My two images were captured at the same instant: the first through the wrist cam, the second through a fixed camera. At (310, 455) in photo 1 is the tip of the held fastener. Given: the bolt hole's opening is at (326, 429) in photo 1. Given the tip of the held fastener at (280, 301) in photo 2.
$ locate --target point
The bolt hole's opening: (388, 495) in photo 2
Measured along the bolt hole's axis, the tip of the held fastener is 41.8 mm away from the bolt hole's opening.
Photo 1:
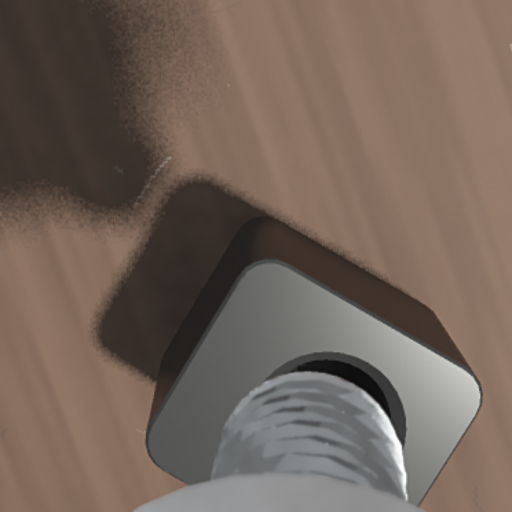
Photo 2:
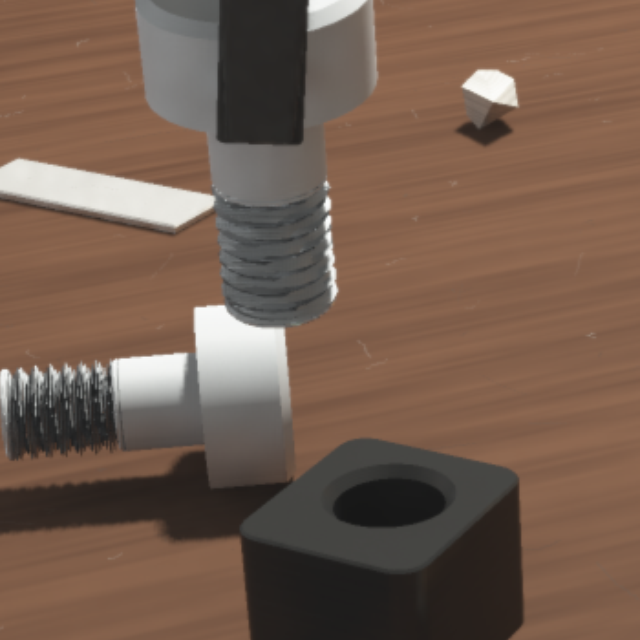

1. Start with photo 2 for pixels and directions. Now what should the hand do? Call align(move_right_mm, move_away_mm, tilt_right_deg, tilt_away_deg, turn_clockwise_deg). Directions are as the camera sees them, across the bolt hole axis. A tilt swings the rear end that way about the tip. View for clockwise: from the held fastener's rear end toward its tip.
align(16.5, 5.0, 0, 6, 0)
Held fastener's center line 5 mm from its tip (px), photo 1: (308, 477)
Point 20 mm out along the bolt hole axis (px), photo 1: (341, 495)
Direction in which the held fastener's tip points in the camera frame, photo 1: [0.12, -0.10, 0.99]
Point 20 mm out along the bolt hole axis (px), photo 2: (382, 396)
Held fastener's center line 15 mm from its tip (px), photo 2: (273, 225)
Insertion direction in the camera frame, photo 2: [0.05, 0.90, 0.44]
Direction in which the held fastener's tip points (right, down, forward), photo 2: [0.05, 0.85, 0.53]
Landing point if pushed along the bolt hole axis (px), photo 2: (298, 515)
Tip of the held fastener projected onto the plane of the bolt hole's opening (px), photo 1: (288, 326)
